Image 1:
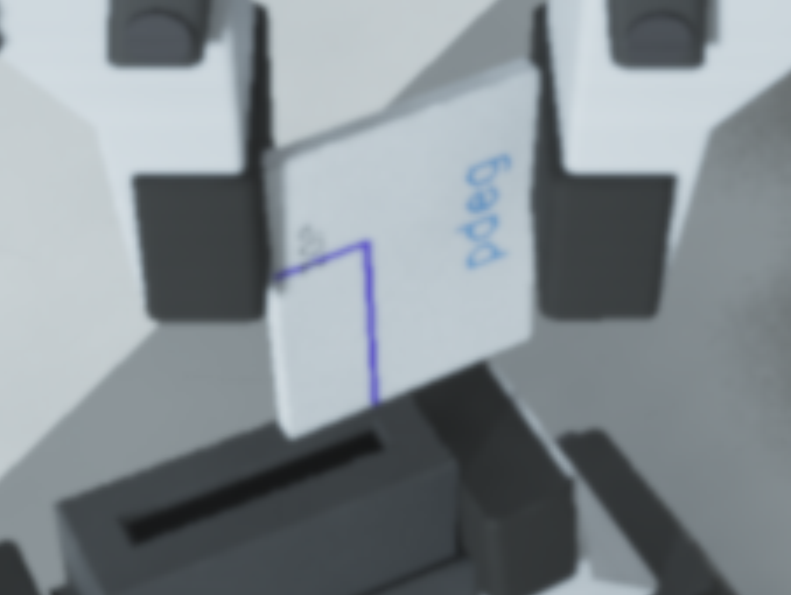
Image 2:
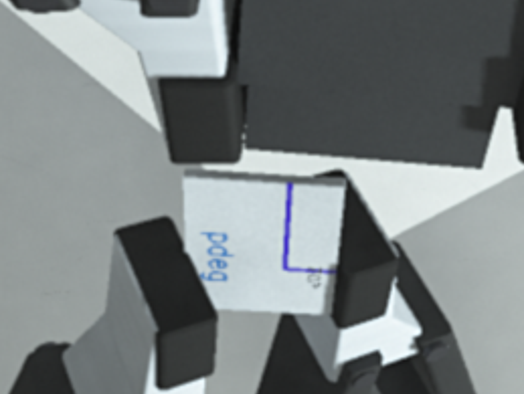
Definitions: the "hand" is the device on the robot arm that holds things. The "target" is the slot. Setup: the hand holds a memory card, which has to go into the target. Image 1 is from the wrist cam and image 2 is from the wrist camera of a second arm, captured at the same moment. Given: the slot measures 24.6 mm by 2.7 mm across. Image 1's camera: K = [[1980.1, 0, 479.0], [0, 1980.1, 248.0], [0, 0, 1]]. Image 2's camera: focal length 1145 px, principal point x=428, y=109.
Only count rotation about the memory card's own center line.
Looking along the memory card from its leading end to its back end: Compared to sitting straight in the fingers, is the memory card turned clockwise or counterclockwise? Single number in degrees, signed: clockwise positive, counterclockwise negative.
26.9
